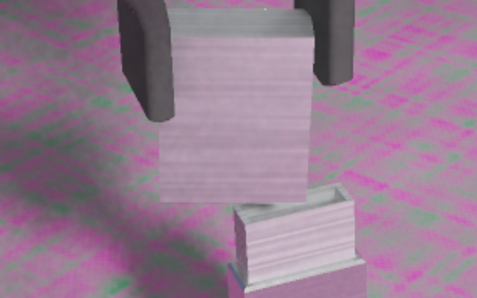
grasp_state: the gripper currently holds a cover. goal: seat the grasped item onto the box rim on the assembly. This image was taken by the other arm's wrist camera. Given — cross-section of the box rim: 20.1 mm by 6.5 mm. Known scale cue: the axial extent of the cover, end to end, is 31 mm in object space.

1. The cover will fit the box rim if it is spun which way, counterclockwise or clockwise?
counterclockwise
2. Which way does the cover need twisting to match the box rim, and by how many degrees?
Counterclockwise, 17°
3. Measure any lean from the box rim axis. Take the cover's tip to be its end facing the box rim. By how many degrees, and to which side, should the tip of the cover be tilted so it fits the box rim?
4° to the right
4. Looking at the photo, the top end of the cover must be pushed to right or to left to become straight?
left
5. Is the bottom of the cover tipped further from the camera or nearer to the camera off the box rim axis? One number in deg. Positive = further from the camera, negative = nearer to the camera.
1
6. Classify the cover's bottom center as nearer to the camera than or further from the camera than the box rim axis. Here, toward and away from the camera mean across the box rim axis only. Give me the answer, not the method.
nearer
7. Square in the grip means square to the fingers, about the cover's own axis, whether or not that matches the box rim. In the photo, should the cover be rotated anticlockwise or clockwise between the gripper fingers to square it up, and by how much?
It should be rotated 17° anticlockwise between the fingers.
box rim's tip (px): (293, 203)
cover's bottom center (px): (232, 187)
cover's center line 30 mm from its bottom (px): (235, 26)
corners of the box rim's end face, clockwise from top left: (232, 206), (339, 182), (354, 199), (245, 225)
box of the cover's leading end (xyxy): [159, 170, 305, 204]
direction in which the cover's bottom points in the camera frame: [-0.03, 0.87, 0.49]
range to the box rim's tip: 25.4 cm
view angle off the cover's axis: 58 degrees
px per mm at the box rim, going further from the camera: 3.0
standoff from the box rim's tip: 7.9 mm
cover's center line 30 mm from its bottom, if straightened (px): (220, 25)
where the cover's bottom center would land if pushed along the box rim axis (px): (234, 226)
